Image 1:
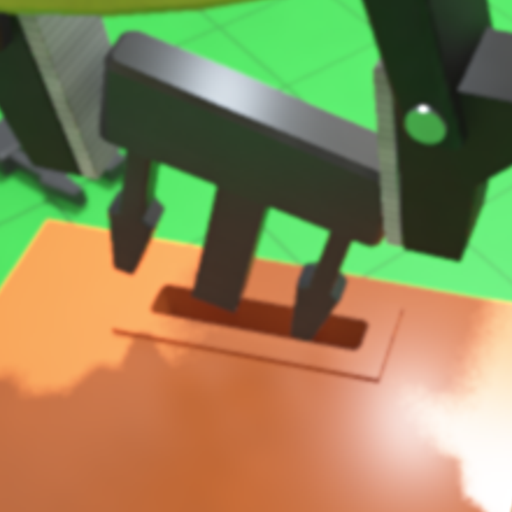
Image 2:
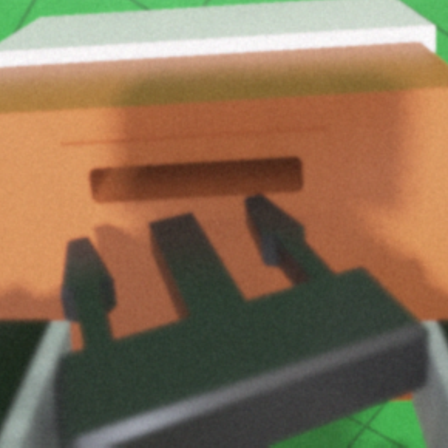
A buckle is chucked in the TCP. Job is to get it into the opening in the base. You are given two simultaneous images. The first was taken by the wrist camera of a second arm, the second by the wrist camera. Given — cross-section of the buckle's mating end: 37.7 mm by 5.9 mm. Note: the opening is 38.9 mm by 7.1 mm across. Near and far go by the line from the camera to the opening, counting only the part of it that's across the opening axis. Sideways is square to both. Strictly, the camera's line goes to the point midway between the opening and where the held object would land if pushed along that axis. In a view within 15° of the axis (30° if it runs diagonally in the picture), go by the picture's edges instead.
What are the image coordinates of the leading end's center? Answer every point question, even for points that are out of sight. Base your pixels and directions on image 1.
(218, 293)
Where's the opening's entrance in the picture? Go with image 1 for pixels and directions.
(259, 316)
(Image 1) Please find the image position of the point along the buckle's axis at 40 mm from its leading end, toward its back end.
(263, 125)
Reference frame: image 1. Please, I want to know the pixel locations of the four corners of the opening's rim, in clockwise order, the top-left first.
(163, 282), (370, 320), (359, 352), (146, 312)
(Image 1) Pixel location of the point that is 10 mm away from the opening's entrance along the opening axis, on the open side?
(249, 279)
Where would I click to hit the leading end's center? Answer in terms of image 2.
(171, 231)
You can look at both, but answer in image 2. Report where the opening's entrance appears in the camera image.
(196, 180)
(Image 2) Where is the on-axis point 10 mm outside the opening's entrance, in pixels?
(191, 206)
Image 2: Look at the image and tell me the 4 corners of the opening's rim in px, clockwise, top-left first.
(87, 168), (302, 155), (303, 192), (92, 204)
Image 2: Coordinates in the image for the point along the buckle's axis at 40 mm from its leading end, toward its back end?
(254, 393)
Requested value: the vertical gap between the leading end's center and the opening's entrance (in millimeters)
10 mm
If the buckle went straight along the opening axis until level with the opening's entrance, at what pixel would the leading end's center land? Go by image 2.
(177, 202)
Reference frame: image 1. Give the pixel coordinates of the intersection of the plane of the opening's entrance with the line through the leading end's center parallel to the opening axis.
(229, 331)
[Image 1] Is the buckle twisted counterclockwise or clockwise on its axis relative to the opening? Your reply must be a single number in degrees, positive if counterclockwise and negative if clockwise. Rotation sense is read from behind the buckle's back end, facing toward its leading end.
1
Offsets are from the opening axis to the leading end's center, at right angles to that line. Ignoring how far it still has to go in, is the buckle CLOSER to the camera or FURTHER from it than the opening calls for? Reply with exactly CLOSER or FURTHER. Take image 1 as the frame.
CLOSER
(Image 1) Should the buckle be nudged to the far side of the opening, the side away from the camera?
Yes
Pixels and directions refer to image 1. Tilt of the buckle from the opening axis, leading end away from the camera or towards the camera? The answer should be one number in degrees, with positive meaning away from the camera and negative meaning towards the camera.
9
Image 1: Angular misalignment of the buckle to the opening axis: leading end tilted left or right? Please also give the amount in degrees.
Left, 17 degrees
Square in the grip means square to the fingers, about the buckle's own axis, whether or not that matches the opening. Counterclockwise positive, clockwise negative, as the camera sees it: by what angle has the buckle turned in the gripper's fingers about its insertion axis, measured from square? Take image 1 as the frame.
5°
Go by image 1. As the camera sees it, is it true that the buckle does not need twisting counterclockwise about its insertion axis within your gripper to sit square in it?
Yes
